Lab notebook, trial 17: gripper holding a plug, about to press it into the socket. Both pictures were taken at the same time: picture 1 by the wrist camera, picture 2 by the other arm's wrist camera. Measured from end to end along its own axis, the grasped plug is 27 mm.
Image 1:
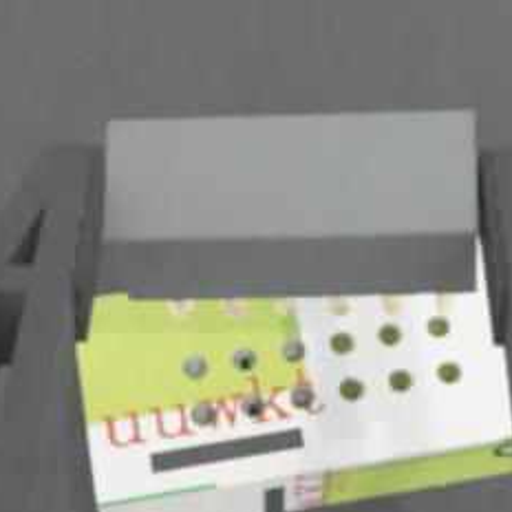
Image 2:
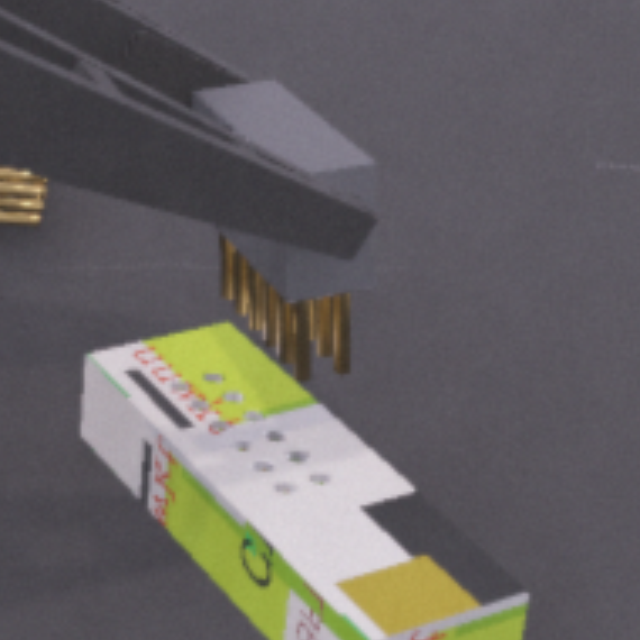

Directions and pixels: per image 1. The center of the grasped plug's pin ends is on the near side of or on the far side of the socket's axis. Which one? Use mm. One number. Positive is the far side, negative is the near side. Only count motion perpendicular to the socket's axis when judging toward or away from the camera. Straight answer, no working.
4.0
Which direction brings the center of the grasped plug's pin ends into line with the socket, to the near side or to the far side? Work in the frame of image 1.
Near side
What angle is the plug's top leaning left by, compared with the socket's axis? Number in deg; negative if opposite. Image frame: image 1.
6
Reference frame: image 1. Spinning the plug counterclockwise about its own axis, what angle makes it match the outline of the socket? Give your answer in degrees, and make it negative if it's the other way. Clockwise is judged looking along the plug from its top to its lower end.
11
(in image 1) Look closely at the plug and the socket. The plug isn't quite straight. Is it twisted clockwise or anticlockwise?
clockwise
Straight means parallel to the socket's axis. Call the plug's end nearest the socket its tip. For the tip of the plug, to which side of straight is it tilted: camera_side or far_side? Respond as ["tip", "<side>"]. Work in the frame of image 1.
["tip", "far_side"]
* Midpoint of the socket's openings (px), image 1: [322, 368]
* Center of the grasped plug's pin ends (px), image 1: [313, 281]
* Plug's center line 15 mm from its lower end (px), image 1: [300, 226]
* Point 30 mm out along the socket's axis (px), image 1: [332, 247]
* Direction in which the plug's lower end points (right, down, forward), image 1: [0.07, 0.43, 0.90]
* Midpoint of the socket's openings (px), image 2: [247, 429]
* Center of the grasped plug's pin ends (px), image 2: [283, 332]
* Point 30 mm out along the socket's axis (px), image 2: [268, 216]
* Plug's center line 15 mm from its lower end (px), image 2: [281, 220]
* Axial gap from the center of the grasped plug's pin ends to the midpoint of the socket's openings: 12.9 mm
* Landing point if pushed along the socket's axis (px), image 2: [274, 420]
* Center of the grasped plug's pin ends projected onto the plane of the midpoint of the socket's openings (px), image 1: [310, 331]
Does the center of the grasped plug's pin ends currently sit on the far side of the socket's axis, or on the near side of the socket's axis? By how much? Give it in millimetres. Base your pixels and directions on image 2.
Far side, 2.8 mm
